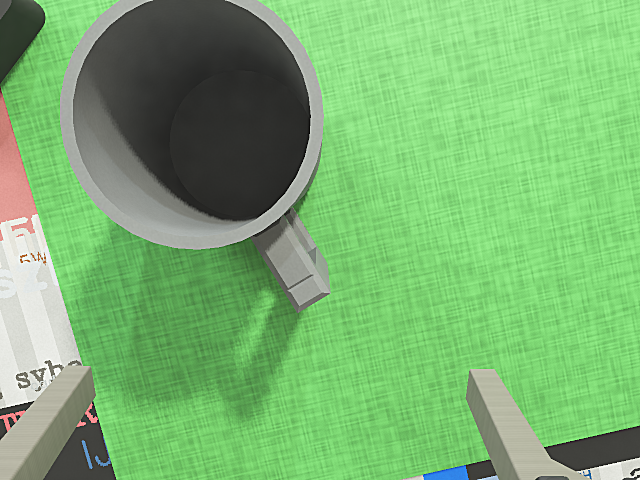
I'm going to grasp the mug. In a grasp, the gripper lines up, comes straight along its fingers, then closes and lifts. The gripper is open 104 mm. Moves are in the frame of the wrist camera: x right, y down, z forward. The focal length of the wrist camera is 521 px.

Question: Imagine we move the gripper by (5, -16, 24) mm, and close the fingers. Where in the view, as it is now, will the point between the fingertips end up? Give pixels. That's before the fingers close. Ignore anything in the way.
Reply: (300, 313)

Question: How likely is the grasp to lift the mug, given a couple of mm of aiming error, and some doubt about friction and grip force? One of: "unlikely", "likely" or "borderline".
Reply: unlikely
